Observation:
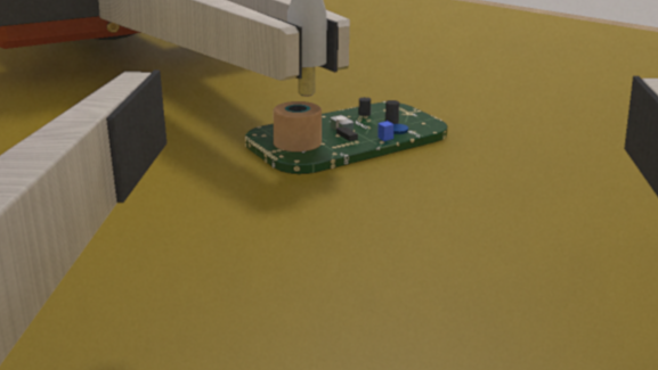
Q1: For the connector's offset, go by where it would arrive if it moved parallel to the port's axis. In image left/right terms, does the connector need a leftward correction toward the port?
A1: Yes
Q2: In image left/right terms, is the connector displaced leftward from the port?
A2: No
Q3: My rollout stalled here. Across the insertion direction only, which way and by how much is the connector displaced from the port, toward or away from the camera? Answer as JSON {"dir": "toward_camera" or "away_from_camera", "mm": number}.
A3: {"dir": "toward_camera", "mm": 5.5}
